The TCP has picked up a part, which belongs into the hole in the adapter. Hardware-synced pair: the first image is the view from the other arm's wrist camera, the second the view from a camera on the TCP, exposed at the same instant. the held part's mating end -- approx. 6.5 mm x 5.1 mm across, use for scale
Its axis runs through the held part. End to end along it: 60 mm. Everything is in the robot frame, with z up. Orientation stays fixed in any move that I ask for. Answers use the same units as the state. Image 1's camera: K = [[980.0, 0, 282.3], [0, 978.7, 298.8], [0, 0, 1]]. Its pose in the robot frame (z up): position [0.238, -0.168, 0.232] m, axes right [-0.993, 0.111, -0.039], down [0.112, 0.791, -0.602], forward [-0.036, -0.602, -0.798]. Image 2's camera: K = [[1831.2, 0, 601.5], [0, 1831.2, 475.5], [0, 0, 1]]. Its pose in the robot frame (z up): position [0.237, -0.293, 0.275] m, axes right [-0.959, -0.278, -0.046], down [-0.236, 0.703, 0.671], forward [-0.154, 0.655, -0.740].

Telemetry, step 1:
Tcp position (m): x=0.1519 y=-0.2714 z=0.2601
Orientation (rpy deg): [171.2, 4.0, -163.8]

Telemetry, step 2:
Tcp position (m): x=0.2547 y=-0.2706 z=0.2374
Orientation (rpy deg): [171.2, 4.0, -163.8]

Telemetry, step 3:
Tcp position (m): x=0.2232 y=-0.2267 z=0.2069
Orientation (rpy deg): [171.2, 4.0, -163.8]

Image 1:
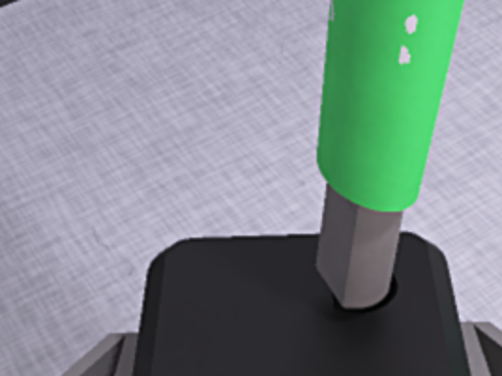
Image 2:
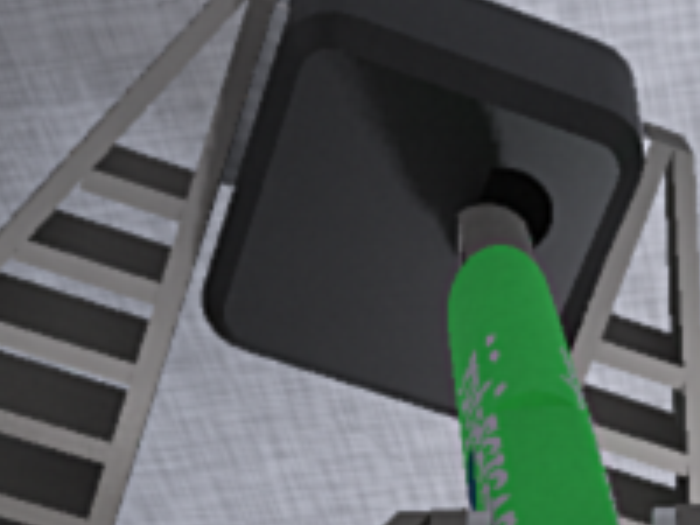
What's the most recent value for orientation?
[171.2, 4.0, -163.8]

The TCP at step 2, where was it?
x=0.2547 y=-0.2706 z=0.2374

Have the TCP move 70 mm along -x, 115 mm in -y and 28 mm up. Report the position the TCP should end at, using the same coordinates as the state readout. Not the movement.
x=0.1532 y=-0.3417 z=0.2349

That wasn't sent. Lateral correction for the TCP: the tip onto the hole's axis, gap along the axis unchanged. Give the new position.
x=0.2223 y=-0.2285 z=0.2065
